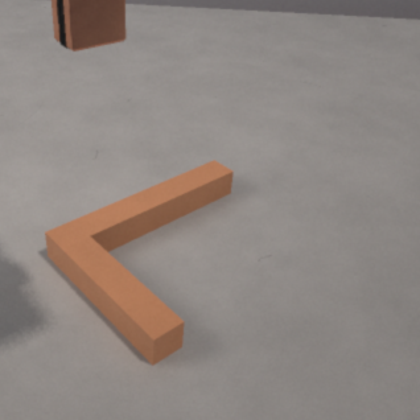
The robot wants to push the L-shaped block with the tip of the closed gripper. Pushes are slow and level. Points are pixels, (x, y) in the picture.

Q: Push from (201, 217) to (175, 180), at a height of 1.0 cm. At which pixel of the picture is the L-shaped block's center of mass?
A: (137, 239)

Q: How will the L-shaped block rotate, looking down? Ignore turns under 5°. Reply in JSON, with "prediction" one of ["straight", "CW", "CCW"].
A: {"prediction": "CCW"}
